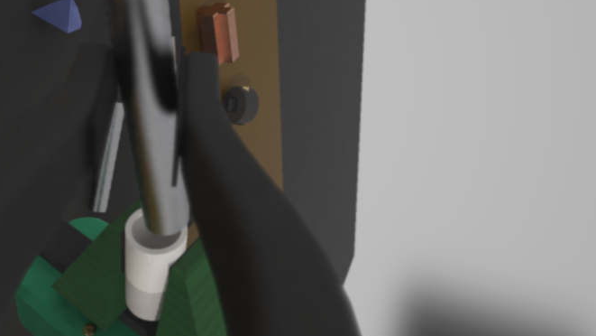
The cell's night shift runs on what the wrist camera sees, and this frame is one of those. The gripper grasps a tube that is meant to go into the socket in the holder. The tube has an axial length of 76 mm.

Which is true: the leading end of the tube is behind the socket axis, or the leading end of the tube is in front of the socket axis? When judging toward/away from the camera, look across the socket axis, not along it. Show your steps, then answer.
Tip at (166, 216), socket at (156, 228)
Gap along the axis ≈ 15.6 mm
Pushed straight in, it lands at (164, 252)
Its miss has a component of 23.5 px toward the viewer
Scale that way ≈ 2.71 px/mm
Offset = 23.5 / 2.71 = 8.7 mm
Final answer: in front
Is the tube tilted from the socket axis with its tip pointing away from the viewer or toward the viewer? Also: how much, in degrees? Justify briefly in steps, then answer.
If it were straight, the tube would be seen about 41° from end-on
It's seen about 39° from end-on
Its back end leans 41 - 39 = 2° toward the viewer, so its tip points away from the viewer
Final answer: away, 2°
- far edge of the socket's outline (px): (157, 209)
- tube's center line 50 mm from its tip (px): (146, 70)
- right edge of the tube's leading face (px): (189, 215)
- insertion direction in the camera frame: [-0.09, 0.82, 0.56]
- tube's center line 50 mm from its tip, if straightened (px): (175, 64)
